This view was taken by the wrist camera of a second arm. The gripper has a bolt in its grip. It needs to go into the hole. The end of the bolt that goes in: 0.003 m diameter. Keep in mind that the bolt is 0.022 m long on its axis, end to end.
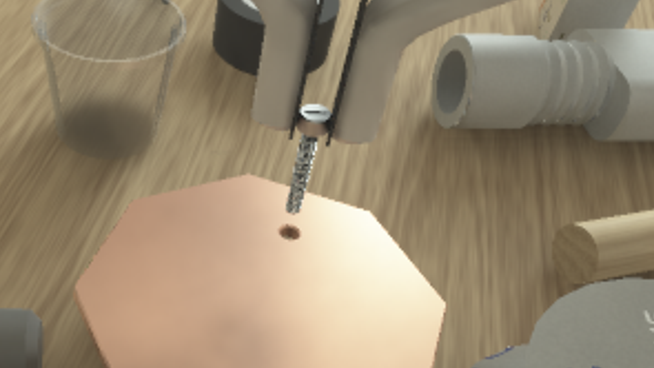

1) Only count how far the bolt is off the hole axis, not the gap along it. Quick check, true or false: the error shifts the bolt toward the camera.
True
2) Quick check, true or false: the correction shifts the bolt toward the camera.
False
